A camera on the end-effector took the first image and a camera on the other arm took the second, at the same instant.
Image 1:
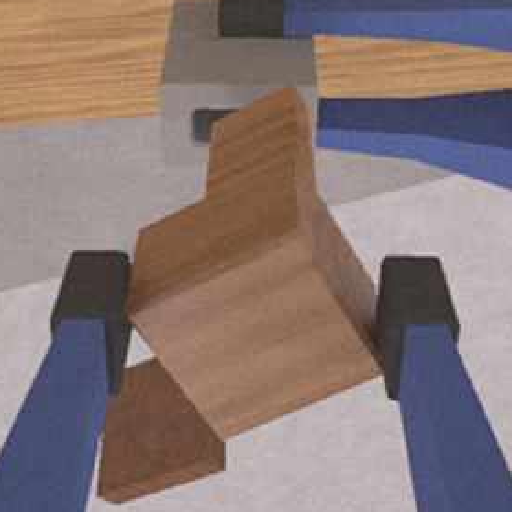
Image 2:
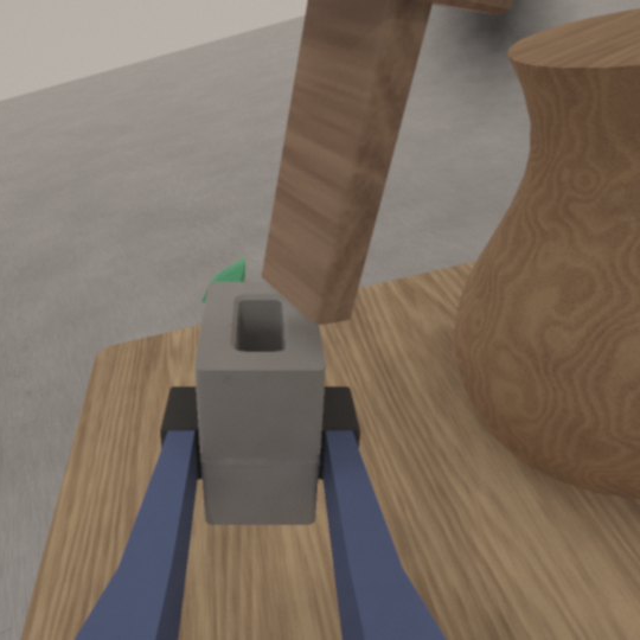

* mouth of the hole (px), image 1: (238, 128)
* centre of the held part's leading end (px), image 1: (260, 119)
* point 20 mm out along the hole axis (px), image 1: (236, 178)
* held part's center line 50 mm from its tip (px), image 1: (259, 238)
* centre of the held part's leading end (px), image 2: (304, 295)
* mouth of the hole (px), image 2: (260, 320)
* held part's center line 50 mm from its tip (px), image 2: (360, 30)
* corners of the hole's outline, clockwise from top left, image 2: (238, 295), (282, 295), (285, 349), (234, 349)
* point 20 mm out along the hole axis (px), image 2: (260, 236)
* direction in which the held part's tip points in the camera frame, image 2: [-0.15, 0.86, 0.49]
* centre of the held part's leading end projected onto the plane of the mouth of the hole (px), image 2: (302, 332)
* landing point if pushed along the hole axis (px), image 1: (260, 98)
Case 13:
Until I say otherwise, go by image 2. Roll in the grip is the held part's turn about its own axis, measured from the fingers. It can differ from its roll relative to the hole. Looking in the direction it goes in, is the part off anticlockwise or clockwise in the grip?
anticlockwise
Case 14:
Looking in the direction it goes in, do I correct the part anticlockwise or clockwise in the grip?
clockwise
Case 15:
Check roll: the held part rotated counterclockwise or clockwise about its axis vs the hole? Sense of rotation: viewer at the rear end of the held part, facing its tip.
counterclockwise
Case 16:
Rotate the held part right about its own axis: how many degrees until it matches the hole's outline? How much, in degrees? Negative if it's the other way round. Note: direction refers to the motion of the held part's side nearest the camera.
-30
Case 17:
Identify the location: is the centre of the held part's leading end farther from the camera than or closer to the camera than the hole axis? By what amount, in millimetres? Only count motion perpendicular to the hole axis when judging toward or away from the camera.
closer, 5.0 mm
